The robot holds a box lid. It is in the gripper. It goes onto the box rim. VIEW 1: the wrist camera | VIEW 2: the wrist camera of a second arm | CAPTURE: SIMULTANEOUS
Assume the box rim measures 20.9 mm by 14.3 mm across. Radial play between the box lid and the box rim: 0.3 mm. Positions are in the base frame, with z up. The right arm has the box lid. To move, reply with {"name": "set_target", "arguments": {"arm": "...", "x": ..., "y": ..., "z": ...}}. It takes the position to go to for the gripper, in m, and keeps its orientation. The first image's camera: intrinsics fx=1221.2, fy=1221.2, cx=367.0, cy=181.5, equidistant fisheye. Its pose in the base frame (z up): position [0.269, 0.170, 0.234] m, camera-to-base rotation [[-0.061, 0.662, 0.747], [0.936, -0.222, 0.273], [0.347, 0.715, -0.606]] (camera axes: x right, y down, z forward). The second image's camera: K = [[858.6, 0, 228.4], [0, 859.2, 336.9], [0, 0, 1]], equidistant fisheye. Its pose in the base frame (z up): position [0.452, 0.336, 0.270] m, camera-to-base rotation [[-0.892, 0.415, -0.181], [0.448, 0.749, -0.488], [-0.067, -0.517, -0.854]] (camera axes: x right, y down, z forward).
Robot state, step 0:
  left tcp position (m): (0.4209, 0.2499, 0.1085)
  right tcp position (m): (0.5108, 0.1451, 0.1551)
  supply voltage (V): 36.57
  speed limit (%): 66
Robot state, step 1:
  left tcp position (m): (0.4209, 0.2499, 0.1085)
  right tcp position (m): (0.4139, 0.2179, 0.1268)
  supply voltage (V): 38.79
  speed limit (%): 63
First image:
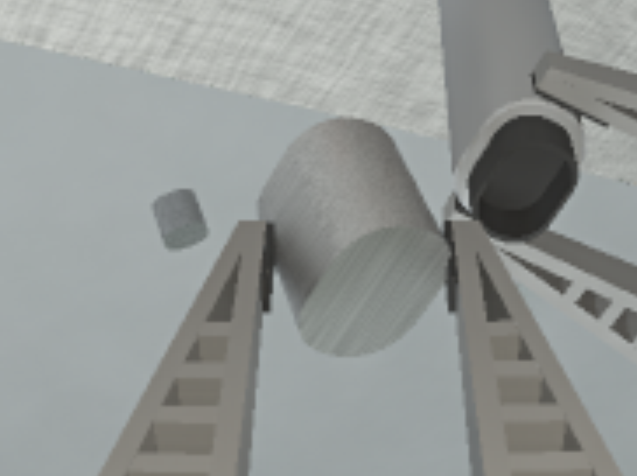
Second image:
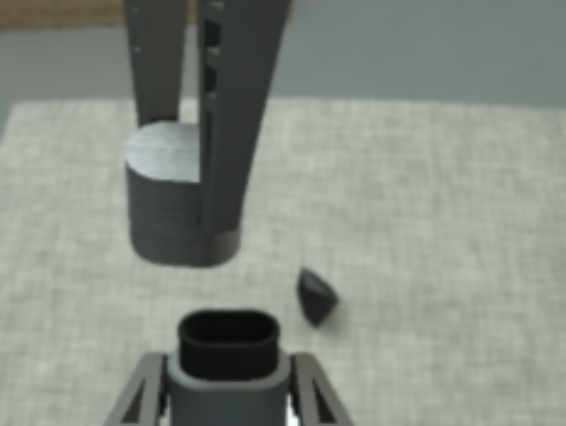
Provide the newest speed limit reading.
63%
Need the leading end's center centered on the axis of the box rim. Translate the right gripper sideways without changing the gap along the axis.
{"name": "set_target", "arguments": {"arm": "right", "x": 0.4168, "y": 0.2481, "z": 0.1398}}
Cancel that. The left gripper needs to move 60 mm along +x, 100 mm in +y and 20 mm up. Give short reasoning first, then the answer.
Now at (0.4209, 0.2499, 0.1085)
Move by (0.0600, 0.1000, 0.0200)
x: 0.4209 + 0.0600 = 0.4809
y: 0.2499 + 0.1000 = 0.3499
z: 0.1085 + 0.0200 = 0.1285
=> {"name": "set_target", "arguments": {"arm": "left", "x": 0.4809, "y": 0.3499, "z": 0.1285}}
